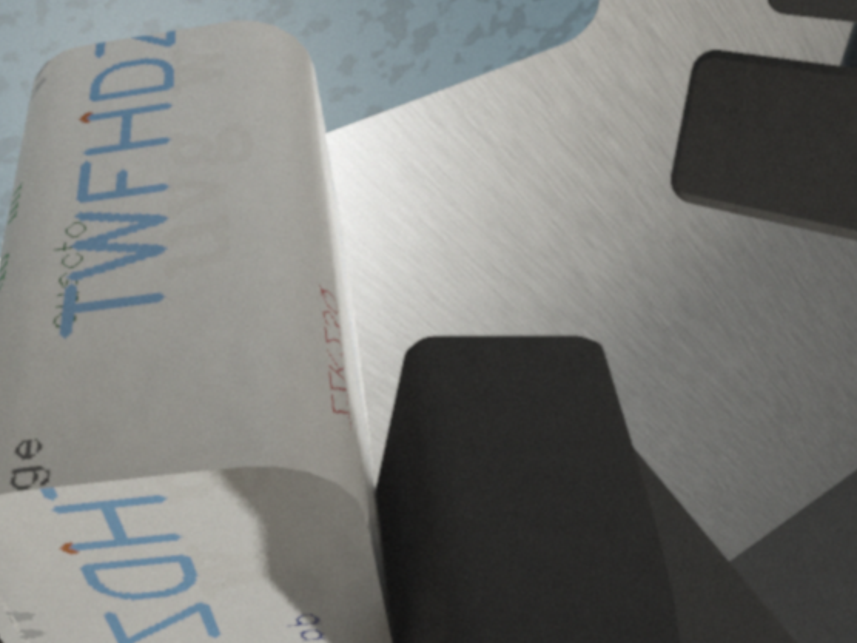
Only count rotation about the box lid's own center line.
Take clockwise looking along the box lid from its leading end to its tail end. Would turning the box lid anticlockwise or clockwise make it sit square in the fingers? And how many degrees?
anticlockwise, 11.8°

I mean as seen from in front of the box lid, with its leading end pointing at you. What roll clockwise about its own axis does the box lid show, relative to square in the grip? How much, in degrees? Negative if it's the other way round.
11.8
